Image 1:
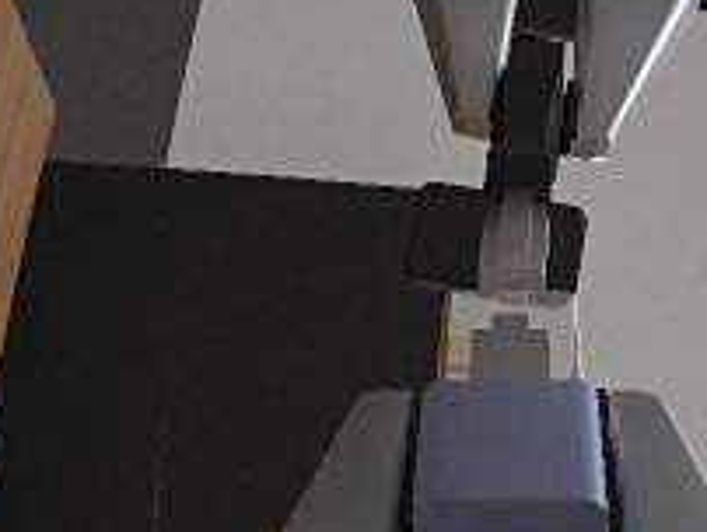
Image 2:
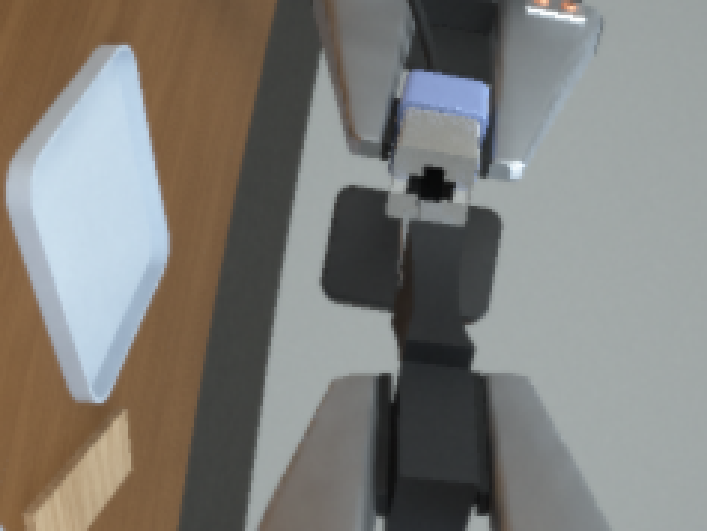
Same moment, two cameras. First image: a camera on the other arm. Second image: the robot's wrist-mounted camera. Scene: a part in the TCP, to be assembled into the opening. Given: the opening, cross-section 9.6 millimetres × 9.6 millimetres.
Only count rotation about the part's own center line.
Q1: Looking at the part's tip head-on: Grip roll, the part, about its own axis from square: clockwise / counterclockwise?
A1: Counterclockwise

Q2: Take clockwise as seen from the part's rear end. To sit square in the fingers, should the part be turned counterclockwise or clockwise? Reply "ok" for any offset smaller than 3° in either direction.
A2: Counterclockwise

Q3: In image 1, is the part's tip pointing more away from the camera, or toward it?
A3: Toward
